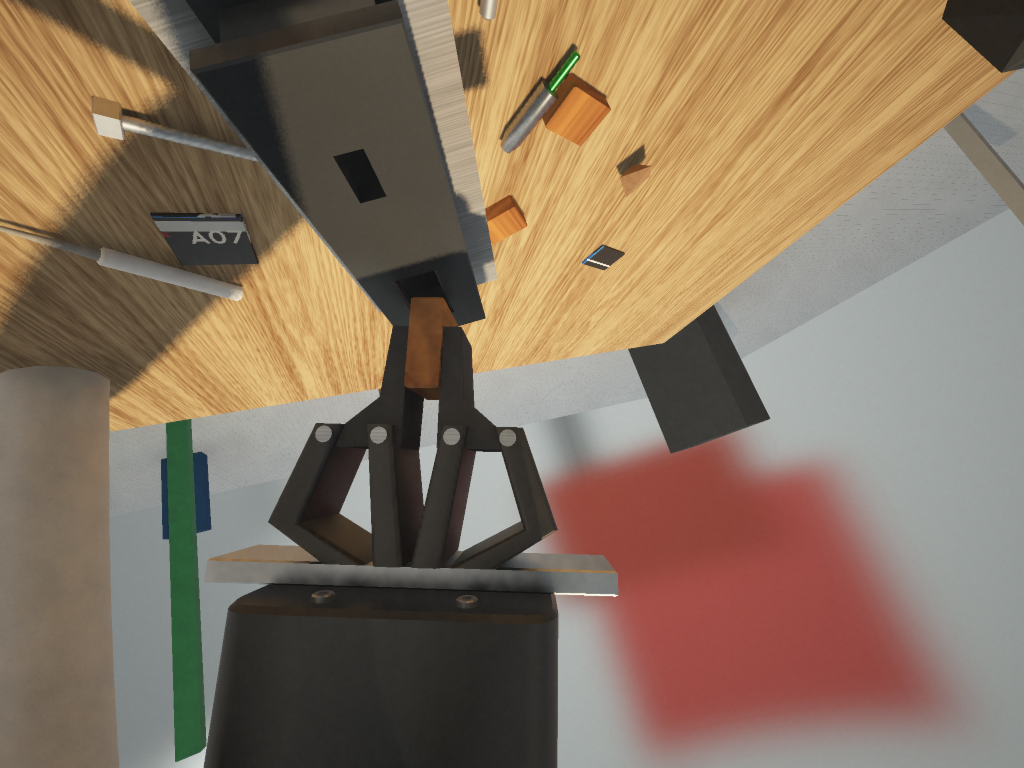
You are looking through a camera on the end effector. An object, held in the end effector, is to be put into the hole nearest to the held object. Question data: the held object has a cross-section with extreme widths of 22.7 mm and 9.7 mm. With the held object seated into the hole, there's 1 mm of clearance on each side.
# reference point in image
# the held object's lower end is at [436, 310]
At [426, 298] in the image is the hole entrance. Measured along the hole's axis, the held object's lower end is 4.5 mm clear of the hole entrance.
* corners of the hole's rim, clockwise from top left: [395, 283], [434, 272], [451, 311], [419, 320]
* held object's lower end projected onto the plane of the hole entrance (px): [433, 298]
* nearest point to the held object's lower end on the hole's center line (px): [429, 310]
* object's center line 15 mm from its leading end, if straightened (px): [447, 352]
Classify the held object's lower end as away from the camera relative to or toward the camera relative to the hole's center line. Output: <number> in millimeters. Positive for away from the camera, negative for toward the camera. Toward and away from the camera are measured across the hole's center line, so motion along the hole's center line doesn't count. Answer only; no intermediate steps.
1.0
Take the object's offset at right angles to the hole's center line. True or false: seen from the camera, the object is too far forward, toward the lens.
False
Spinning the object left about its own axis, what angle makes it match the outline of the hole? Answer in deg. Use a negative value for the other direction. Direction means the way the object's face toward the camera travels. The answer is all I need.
0
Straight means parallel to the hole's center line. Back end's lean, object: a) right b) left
b
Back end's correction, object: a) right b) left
a
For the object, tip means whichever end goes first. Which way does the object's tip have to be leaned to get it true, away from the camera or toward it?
Away
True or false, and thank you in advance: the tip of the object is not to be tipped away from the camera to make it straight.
False
